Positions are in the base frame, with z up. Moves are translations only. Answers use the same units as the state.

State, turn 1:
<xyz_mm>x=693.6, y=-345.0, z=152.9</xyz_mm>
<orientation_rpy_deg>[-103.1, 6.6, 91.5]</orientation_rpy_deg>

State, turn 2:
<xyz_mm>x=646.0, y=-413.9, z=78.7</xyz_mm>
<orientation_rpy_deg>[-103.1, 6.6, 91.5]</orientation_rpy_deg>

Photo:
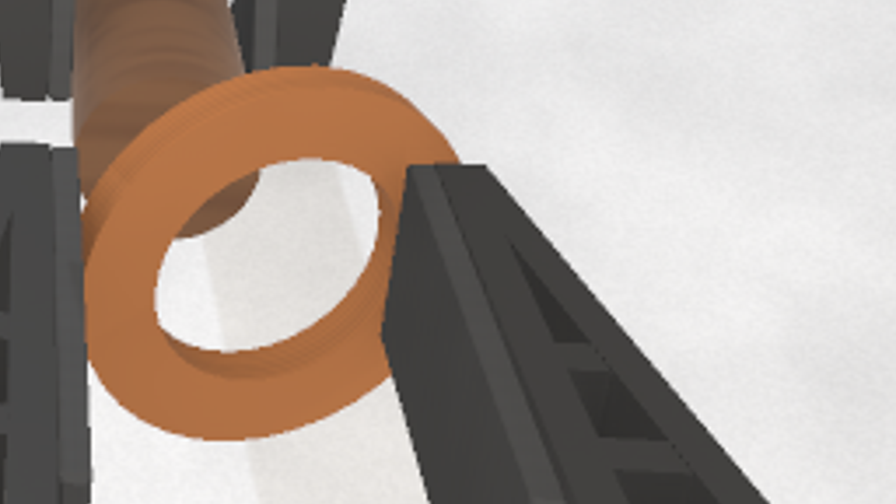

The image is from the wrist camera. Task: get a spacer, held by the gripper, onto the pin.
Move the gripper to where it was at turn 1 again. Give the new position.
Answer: x=693.6, y=-345.0, z=152.9
